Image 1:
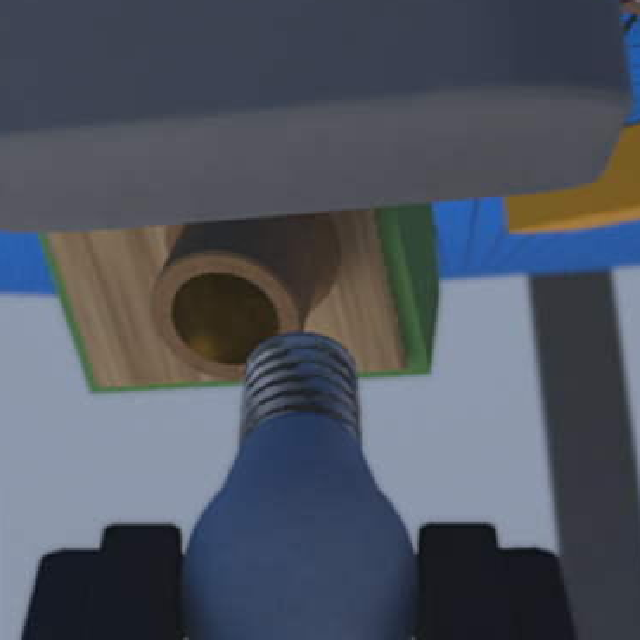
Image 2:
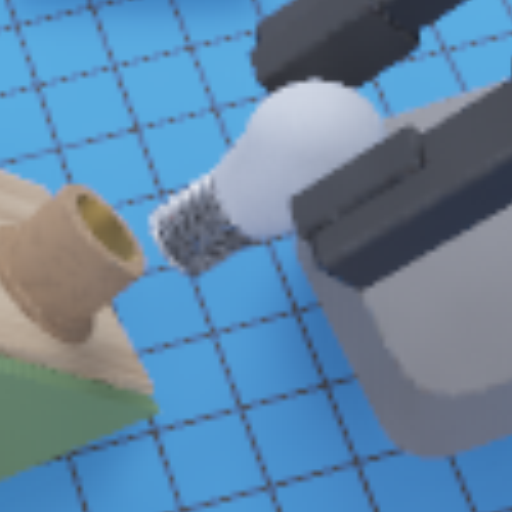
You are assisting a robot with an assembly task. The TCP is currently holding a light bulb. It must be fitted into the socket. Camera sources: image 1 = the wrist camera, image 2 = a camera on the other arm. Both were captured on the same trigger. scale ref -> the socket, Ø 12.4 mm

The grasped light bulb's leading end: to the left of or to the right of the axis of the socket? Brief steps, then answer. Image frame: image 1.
Leading end at (300, 374), socket at (225, 319)
Gap along the axis ≈ 8.5 mm
Pushed straight in, it lands at (314, 321)
Its miss has a component of 86.0 px to the right
Scale that way ≈ 9.13 px/mm
Offset = 86.0 / 9.13 = 9.4 mm
Answer: right
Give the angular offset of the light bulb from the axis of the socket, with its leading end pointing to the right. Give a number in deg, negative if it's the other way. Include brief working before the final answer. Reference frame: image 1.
Leading end at (300, 374)
20 mm back along its center line: (300, 537)
If it were straight, that would be at (257, 529)
The difference has a component of 42.5 px to the right
At about 11.6 px/mm, that's 42.5 / 11.6 = 3.7 mm
Its back end leans asin(3.7 / 20) = 11° that way, so its leading end points to the left
Answer: -11
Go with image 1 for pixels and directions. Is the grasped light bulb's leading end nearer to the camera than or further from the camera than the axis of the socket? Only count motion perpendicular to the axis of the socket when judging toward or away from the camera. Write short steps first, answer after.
Image 1: leading end at (300, 374), socket at (225, 319)
Image 2: leading end at (175, 243), socket at (106, 228)
Let g be the gap along the axis, d the offset away from image 1's camera, and s the offset to the right in image 1
s ≈ 9.4 mm
In image 1 it looks 2.3 mm out along the axis: 0.65 g + 0.76 d - 0.04 s = 2.3
In image 2 it looks 6.0 mm out along the axis: 0.94 g - 0.17 d - 0.29 s = 6.0
Solving: g = 8.6 mm, d = -3.8 mm
Answer: nearer
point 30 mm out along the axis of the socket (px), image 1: (141, 535)
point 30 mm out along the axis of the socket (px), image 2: (260, 96)
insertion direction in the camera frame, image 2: [-0.71, 0.60, 0.38]
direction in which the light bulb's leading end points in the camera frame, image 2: [-0.73, 0.46, 0.51]
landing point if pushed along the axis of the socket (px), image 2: (131, 279)
